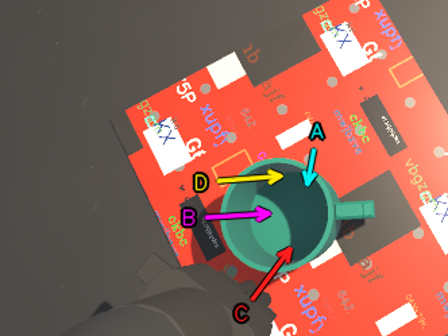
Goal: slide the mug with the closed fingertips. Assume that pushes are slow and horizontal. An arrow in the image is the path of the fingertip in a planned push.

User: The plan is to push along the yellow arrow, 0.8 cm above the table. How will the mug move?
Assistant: It slides, and turns clockwise by about 30° (seen from above).
